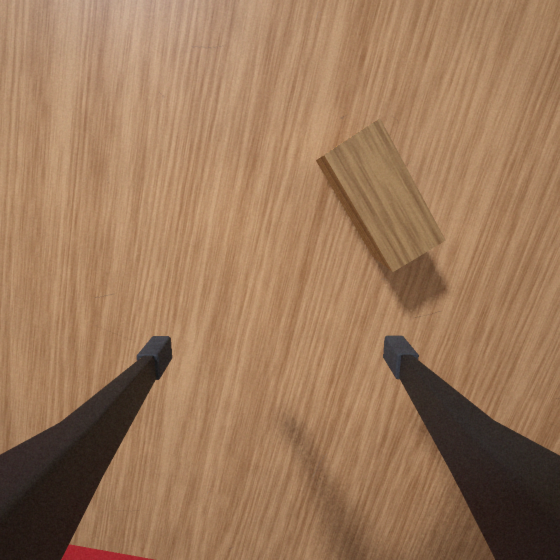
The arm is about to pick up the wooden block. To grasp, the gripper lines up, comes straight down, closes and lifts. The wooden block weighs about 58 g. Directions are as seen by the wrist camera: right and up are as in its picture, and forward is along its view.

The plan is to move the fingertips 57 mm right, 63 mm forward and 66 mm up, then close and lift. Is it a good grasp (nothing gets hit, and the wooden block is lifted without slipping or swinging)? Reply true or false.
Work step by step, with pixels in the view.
Open fingertips: [306, 208] and [454, 208]
Their height above the table: 25 mm
Way in: clear.
The fingers overlap it by 19 mm from their tips.
Width at the pads: 41 mm
Once gripped, the pads press on it about 20° from head-on.
Weight: about 58 g
Center of mass: [375, 197], 7 mm horizontally from the middle of where it's gripped
The pads can hold that.
Answer: true
